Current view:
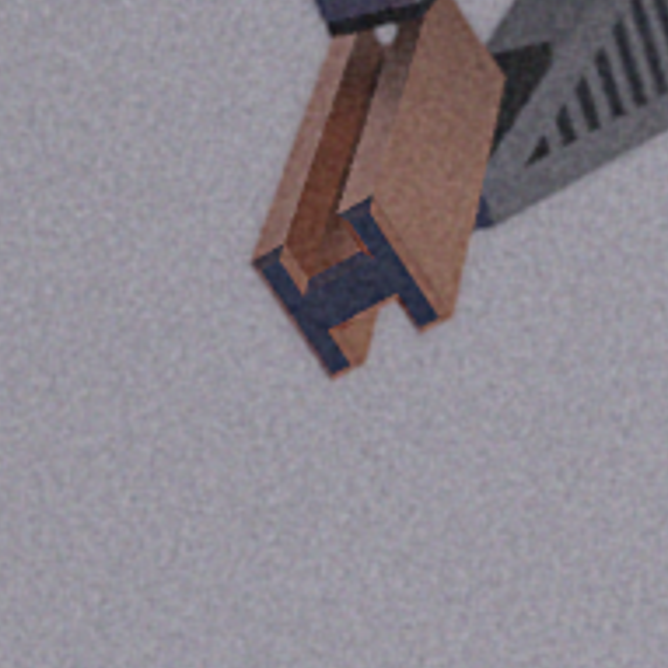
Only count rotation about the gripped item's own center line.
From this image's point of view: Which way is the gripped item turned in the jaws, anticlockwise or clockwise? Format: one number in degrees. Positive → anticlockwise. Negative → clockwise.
13

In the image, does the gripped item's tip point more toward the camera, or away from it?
Toward

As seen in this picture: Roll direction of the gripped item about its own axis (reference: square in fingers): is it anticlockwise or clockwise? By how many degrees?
13° anticlockwise

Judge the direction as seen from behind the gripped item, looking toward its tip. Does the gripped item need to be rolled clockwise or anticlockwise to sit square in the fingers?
Anticlockwise
